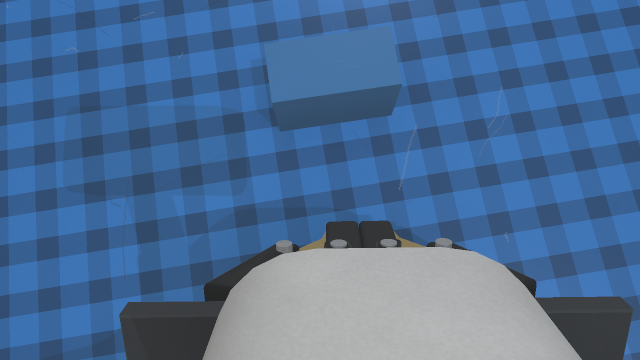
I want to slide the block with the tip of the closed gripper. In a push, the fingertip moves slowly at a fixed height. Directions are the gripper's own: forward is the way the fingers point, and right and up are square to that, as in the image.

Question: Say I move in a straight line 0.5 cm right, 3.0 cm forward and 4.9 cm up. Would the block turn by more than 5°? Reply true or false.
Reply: true

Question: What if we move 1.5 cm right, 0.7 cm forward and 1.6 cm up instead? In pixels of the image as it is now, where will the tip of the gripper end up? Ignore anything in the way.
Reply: (403, 189)
